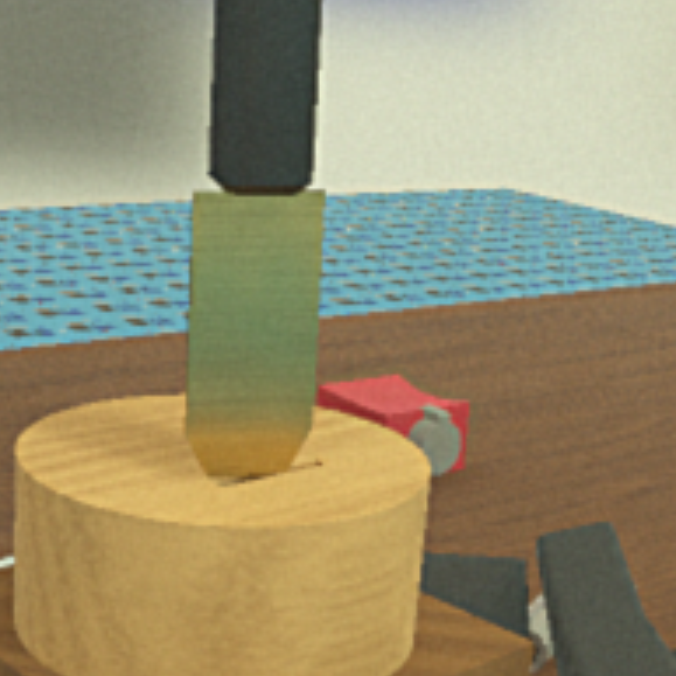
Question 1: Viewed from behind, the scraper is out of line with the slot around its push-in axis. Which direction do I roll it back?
Counterclockwise
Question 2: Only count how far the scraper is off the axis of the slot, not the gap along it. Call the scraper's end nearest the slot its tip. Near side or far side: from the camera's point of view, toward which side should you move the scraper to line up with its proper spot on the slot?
Far side
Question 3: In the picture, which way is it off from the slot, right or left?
left
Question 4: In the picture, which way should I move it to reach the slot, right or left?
right
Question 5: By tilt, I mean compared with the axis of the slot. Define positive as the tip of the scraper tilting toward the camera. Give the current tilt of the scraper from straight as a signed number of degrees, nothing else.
-2
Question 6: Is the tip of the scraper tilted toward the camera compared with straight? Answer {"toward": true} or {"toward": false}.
{"toward": false}
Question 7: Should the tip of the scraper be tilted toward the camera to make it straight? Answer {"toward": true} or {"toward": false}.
{"toward": true}
